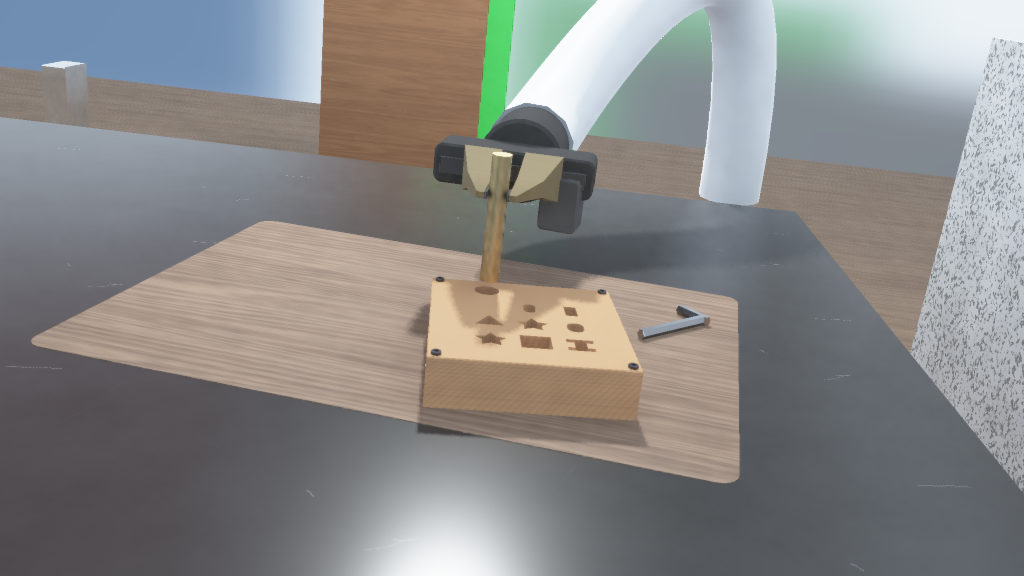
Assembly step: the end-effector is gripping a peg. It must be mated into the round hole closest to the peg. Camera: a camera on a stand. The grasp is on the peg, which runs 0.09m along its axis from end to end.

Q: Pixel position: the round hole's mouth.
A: (486, 290)

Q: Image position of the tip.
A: (489, 279)

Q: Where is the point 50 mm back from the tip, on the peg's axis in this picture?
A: (496, 211)

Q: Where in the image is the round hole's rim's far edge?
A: (487, 286)

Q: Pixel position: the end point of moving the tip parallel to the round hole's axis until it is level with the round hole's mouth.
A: (488, 289)

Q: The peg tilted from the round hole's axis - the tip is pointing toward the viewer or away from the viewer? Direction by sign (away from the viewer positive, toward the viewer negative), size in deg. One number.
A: 0
